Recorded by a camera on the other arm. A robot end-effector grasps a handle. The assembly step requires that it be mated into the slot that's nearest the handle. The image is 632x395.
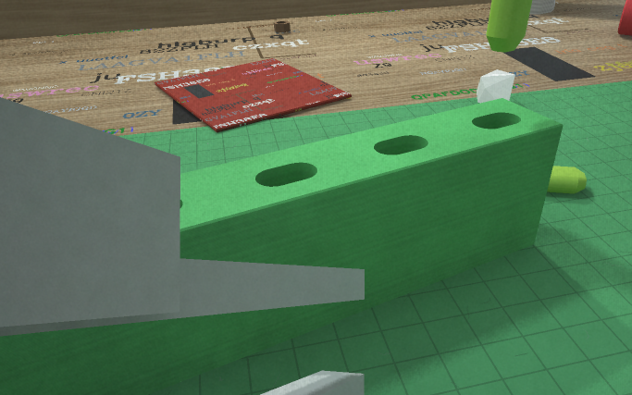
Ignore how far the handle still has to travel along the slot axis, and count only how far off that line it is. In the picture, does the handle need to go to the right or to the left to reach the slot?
It needs to go to the right.

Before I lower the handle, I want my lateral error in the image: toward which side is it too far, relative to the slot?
The left.

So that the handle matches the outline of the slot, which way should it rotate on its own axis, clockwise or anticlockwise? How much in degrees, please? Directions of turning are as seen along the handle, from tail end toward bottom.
20.7° clockwise

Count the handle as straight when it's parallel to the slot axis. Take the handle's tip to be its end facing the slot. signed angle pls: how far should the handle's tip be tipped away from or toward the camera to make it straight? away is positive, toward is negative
+5.9°

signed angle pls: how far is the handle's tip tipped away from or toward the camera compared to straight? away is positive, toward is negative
-5.9°

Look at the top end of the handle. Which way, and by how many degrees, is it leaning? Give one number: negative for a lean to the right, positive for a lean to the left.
-2.1°

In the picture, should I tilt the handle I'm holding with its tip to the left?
No

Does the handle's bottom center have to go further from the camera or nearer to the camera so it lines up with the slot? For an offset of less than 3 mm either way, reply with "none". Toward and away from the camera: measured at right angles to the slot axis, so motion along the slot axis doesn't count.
none

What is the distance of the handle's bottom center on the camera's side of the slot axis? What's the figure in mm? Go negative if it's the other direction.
-1.5
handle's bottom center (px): [502, 49]
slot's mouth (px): [496, 120]
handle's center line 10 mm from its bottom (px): [510, 12]
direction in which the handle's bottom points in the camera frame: [-0.05, 0.83, 0.55]
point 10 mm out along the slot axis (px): [501, 88]
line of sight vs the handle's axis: 81.8°
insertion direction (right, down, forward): [0.01, 0.78, 0.63]
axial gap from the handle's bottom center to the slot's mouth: 20.9 mm
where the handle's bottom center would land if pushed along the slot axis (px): [492, 118]
